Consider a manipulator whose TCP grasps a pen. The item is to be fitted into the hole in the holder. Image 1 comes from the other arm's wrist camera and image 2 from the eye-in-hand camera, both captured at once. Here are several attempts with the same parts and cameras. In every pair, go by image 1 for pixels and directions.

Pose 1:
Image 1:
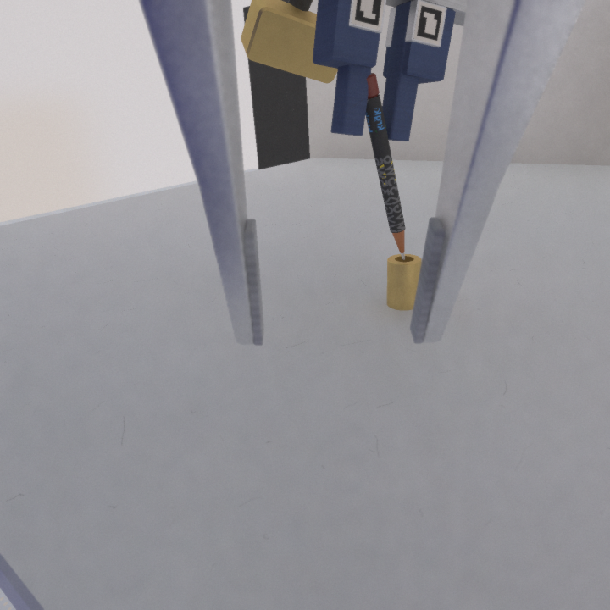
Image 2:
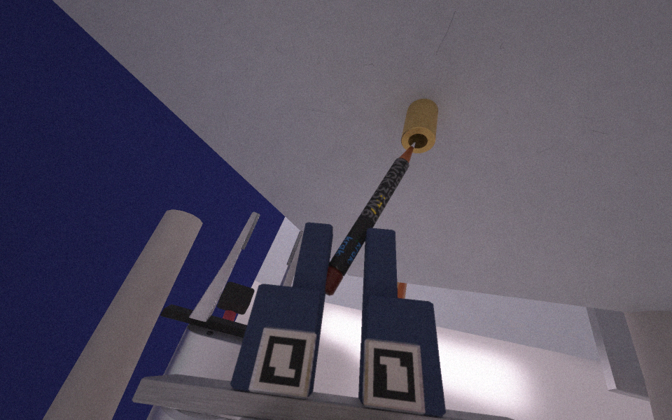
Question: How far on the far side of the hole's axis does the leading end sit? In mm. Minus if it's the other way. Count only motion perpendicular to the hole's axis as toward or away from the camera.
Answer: -1.9
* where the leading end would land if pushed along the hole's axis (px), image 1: [403, 260]

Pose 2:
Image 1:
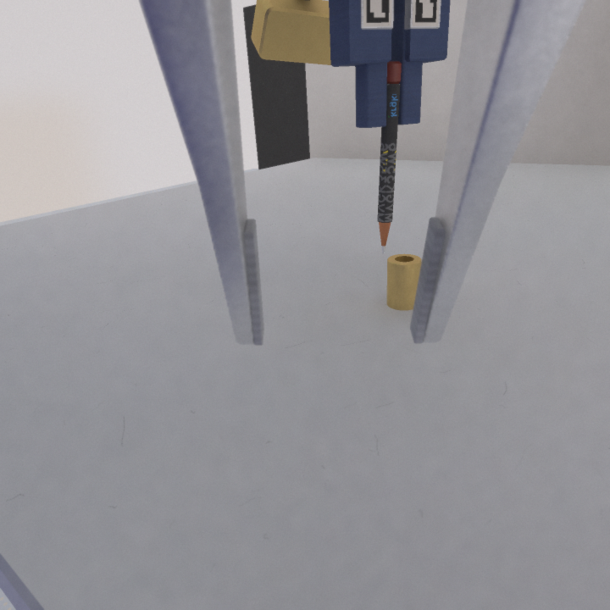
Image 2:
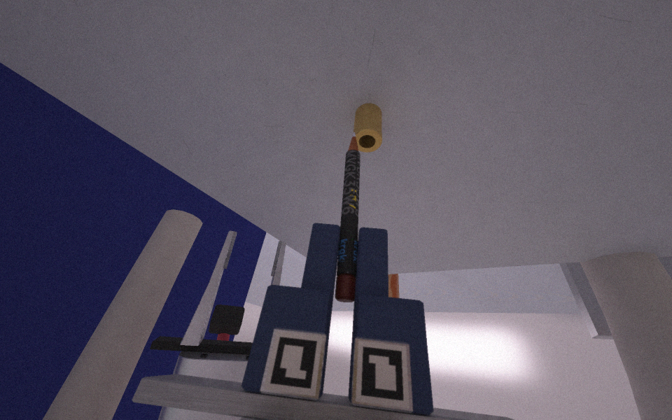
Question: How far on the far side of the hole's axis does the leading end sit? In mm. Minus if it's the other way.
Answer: 2.3
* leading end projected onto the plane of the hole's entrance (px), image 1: [383, 257]

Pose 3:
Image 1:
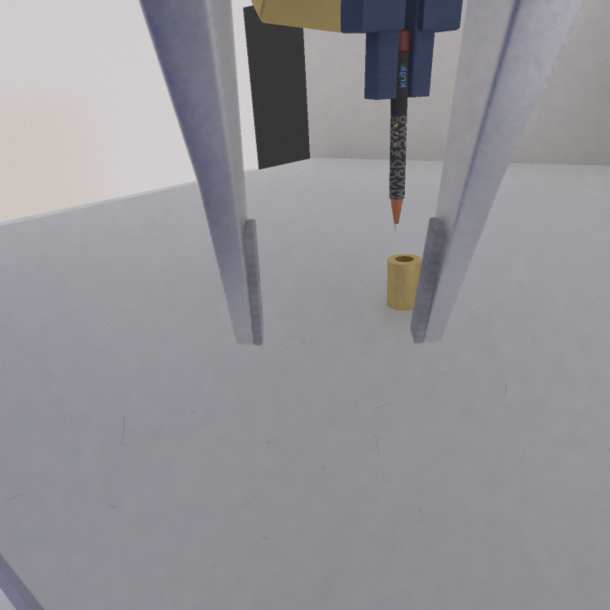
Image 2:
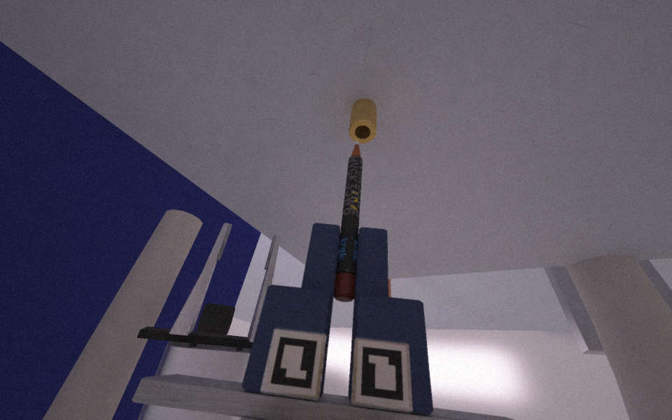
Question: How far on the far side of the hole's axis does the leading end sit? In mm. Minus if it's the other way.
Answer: 1.6
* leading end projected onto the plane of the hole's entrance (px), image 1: [395, 258]

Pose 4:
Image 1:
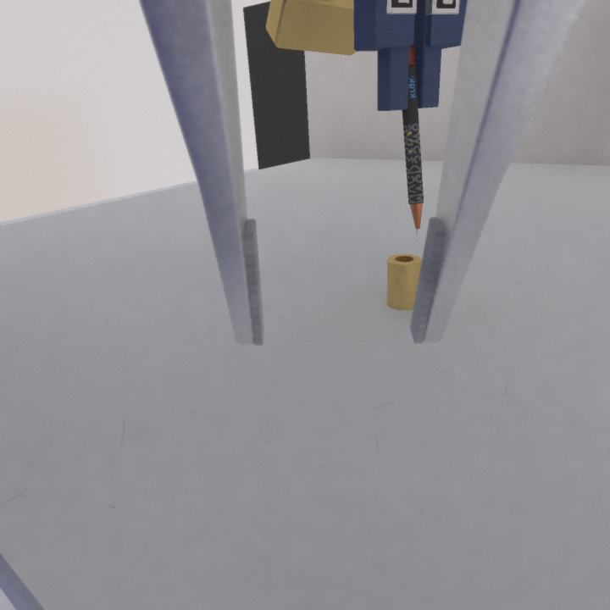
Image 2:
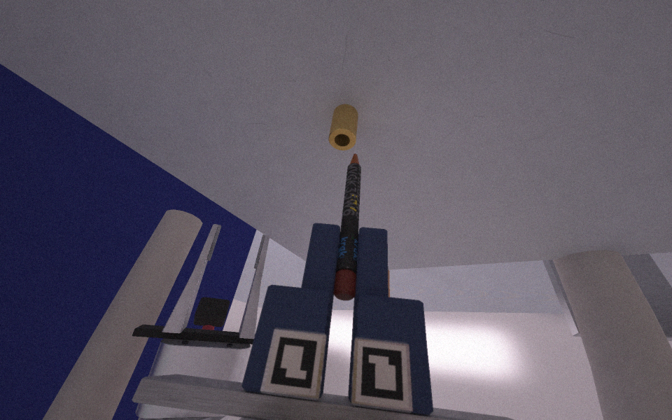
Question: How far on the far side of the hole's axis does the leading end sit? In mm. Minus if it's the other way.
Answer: 7.0
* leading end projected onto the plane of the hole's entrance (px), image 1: [417, 255]
